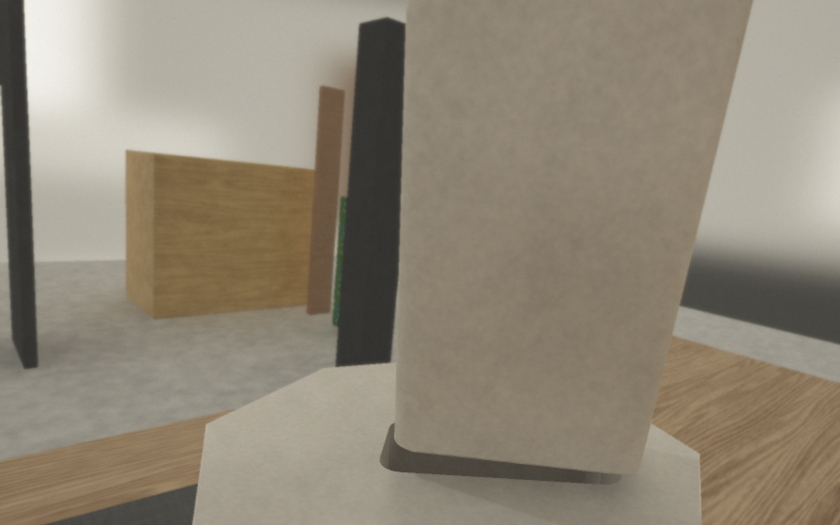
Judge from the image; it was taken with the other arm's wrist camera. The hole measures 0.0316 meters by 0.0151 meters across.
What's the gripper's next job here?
Tilt the gripped part's back end 2° left and 11° away from the camera, pivoting on its tip. Roll it 3° counterclockwise, as seen from its back end. Move the gripped part 2 mm left and 2 mm away from the camera. Then guide it straight in.
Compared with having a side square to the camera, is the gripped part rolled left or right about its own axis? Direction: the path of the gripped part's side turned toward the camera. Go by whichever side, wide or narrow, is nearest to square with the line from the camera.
Right
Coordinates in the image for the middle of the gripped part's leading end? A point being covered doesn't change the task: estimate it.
(513, 432)
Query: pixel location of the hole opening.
(497, 448)
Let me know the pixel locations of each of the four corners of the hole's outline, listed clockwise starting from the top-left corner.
(391, 418), (597, 430), (627, 486), (375, 470)
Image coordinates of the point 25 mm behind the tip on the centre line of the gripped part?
(536, 258)
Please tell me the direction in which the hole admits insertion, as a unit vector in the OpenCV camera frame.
[-0.05, 0.98, 0.18]
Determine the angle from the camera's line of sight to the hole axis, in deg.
62
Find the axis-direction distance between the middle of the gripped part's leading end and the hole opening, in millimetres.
3
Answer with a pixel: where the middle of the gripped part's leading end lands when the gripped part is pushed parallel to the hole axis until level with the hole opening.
(512, 456)
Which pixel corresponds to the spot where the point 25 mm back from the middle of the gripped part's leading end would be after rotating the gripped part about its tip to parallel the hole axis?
(528, 248)
